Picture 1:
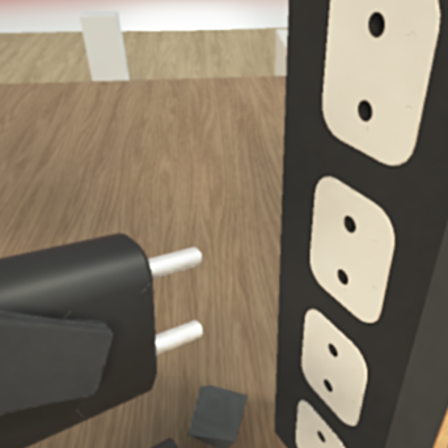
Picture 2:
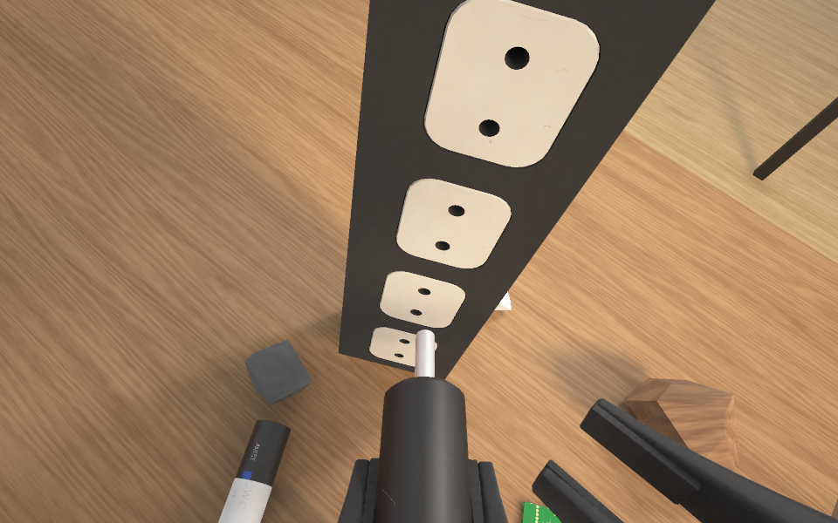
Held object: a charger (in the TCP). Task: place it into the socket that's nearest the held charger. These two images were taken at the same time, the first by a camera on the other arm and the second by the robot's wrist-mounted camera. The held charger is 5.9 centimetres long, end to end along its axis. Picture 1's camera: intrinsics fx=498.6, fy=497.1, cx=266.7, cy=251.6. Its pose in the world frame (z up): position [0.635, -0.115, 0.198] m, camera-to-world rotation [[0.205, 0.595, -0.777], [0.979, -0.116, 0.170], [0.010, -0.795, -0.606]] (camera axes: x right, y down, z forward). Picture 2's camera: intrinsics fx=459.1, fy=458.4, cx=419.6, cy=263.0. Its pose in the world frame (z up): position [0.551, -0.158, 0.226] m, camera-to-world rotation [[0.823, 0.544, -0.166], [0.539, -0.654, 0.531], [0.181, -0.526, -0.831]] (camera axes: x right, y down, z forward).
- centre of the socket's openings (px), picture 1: (346, 251)
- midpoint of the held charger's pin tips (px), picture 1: (197, 293)
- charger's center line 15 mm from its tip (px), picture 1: (141, 312)
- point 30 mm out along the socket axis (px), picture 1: (258, 289)
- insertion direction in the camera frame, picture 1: [0.83, -0.33, 0.45]
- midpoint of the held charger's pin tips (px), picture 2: (424, 356)
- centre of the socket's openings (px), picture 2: (449, 229)
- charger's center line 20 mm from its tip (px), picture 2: (424, 433)
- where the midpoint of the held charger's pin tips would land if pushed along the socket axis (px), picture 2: (453, 215)
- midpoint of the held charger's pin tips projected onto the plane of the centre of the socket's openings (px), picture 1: (347, 231)
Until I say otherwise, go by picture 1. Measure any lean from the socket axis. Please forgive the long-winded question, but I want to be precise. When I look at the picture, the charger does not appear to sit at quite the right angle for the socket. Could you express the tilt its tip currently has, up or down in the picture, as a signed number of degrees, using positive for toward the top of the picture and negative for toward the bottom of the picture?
-3°
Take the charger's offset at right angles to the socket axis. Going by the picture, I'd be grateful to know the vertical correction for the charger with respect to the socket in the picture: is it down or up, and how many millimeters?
Down, 5.1 mm
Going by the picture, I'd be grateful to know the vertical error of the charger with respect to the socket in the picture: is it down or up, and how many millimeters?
Up, 5.1 mm
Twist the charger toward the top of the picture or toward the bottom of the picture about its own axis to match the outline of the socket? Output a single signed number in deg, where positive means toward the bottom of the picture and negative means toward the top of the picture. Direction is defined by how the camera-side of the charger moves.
12
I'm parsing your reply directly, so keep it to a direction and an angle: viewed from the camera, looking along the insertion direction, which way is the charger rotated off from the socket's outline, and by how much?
counterclockwise 12°
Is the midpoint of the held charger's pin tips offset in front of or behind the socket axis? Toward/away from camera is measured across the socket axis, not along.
in front
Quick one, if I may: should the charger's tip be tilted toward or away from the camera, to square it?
Toward
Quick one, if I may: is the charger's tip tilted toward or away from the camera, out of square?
Away
